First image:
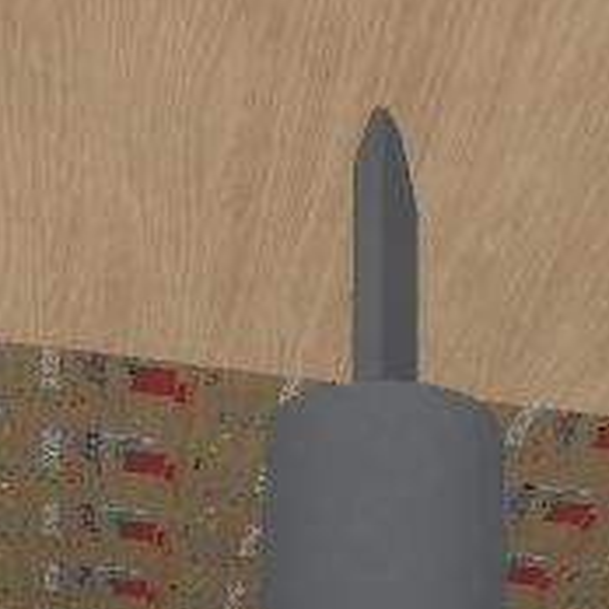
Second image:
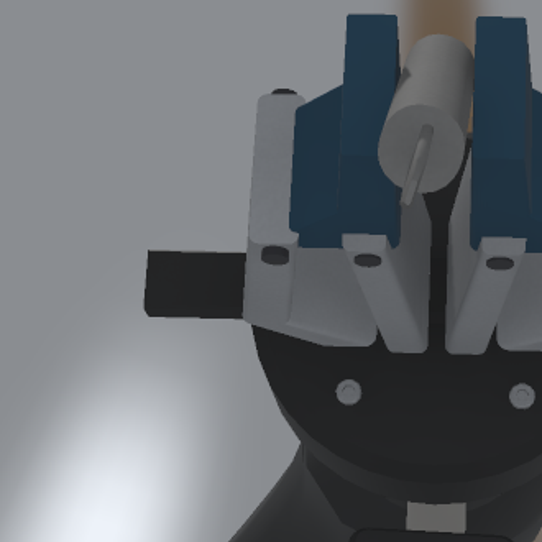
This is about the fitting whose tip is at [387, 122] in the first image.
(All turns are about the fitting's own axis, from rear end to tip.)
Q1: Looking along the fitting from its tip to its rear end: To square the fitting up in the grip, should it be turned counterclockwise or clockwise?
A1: counterclockwise
